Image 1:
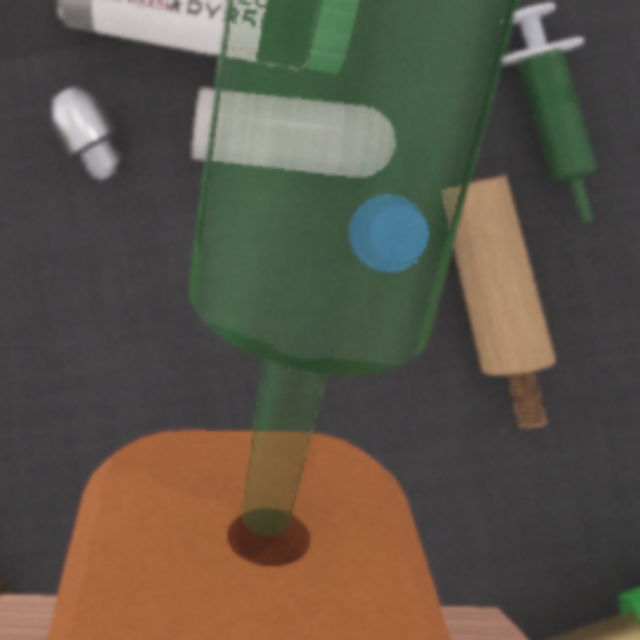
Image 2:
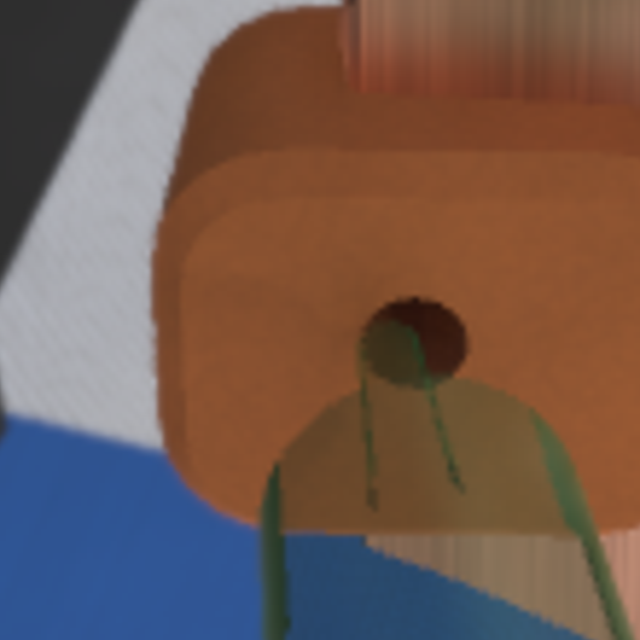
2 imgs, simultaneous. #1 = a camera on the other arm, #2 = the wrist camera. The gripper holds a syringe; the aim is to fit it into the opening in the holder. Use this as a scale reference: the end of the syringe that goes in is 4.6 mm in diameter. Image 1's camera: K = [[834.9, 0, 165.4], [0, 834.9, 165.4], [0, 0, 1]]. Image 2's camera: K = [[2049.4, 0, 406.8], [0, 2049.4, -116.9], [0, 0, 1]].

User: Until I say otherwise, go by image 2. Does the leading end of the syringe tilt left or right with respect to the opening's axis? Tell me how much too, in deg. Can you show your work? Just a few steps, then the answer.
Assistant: Leading end at (388, 350)
20 mm back along its center line: (424, 538)
If it were straight, that would be at (375, 590)
The difference has a component of 46.6 px right
At about 20.97 px/mm, that's 46.6 / 20.97 = 2.2 mm
Its back end leans asin(2.2 / 20) = 6° that way, so its leading end points left
So: Left, 6°

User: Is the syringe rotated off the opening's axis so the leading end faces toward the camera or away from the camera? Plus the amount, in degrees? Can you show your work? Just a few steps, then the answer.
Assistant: Leading end at (388, 350)
20 mm back along its center line: (424, 538)
If it were straight, that would be at (375, 590)
The difference has a component of 49.5 px toward the camera
At about 17.03 px/mm, that's 49.5 / 17.03 = 2.9 mm
Its back end leans asin(2.9 / 20) = 8° that way, so its leading end points away from the camera
So: Away, 8°

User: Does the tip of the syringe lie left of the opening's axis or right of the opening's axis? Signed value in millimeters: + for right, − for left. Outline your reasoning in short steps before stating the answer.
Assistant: Leading end at (388, 350), opening at (415, 343)
Gap along the axis ≈ 0.5 mm
Pushed straight in, it lands at (388, 345)
Its miss has a component of 26.2 px left
Scale that way ≈ 17.49 px/mm
Offset = 26.2 / 17.49 = 1.5 mm
So: -1.5

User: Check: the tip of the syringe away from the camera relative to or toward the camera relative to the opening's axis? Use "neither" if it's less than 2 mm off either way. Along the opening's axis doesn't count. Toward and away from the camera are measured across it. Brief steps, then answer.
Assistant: Image 2: leading end at (388, 350), opening at (415, 343)
Image 1: leading end at (265, 516), opening at (268, 536)
Let g be the gap along the axis, d the offset away from image 2's camera, and s the offset to the right in image 2
s ≈ -1.5 mm
In image 2 it looks 0.4 mm out along the axis: 0.56 g + 0.83 d + 0.01 s = 0.4
In image 1 it looks 1.3 mm out along the axis: 0.77 g - 0.01 d - 0.63 s = 1.3
Solving: g = 0.5 mm, d = 0.2 mm
So: neither
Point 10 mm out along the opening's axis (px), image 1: (268, 415)
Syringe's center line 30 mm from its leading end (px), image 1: (338, 143)
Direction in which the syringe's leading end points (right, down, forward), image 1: [-0.10, 0.92, 0.39]
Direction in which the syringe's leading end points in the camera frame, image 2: [-0.10, -0.22, 0.97]
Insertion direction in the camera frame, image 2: [0.02, -0.36, 0.93]
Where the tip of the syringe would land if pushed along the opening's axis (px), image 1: (265, 522)
